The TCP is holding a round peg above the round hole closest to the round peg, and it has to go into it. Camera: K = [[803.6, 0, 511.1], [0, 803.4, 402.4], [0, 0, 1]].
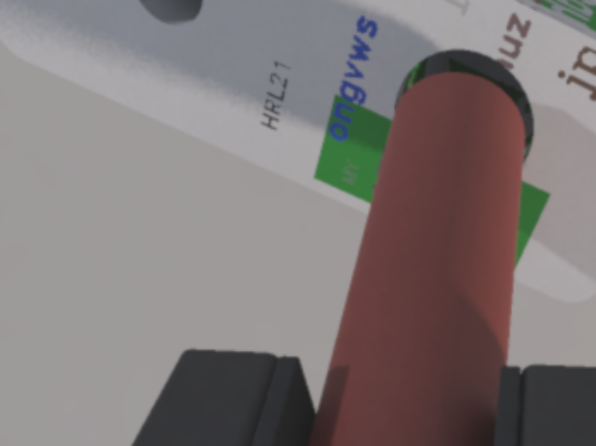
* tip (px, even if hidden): (460, 124)
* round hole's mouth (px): (463, 124)
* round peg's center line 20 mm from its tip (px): (442, 234)
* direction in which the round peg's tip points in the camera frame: [0.06, -0.78, 0.62]
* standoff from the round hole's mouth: 2 mm
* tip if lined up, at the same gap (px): (460, 129)
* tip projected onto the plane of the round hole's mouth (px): (463, 120)
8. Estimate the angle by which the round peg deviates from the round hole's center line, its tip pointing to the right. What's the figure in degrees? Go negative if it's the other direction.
-6
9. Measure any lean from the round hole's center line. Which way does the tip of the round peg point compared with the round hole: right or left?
Left
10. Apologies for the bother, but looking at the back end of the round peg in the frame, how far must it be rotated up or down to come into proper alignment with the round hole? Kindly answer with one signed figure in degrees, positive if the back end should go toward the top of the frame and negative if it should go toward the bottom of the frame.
+14°
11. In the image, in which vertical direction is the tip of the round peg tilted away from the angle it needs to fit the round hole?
Up
